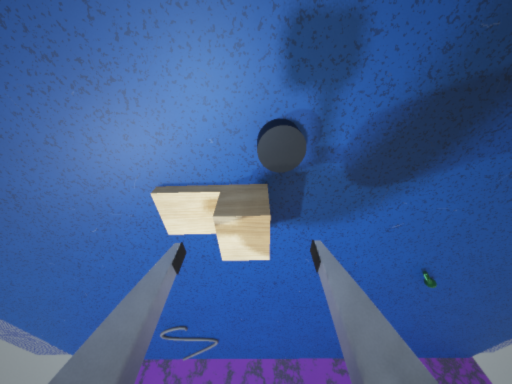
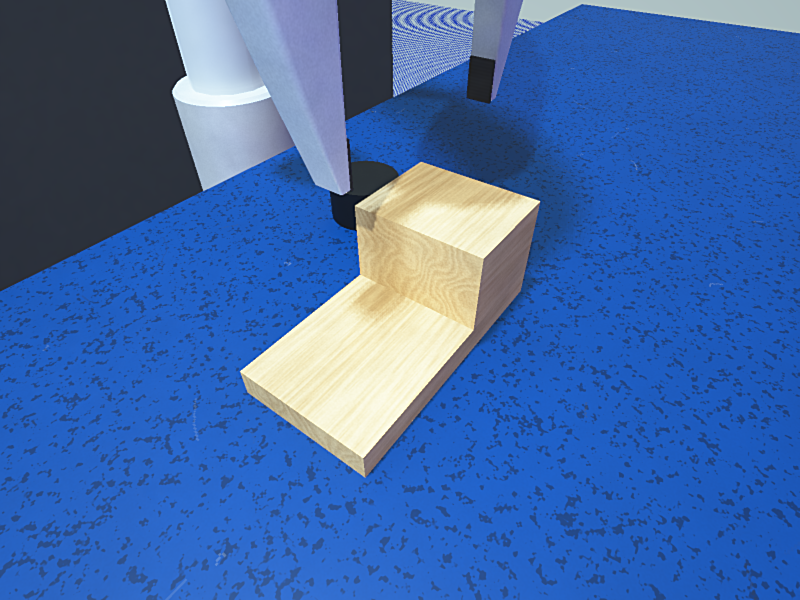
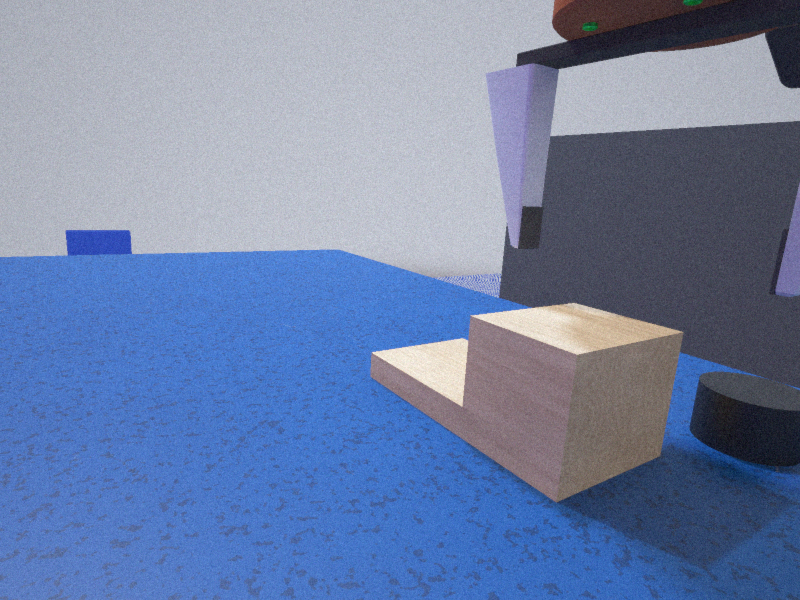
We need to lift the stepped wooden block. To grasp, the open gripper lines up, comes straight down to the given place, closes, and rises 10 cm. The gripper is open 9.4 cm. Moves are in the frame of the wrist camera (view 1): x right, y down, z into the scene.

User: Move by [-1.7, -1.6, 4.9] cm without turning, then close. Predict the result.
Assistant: It's held firmly, and lifts cleanly.

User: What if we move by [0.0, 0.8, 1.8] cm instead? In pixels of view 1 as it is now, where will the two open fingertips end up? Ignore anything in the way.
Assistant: [193, 250] and [304, 248]

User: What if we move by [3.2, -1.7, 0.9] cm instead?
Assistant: [229, 223] and [347, 220]

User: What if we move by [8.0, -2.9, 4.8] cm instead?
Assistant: [281, 204] and [374, 202]

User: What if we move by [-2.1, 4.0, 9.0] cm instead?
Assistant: [196, 256] and [271, 255]

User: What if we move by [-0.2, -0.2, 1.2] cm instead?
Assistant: [187, 240] and [303, 238]

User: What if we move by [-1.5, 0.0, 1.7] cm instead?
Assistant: [174, 240] and [286, 238]

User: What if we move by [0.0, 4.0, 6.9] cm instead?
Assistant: [209, 263] and [292, 262]
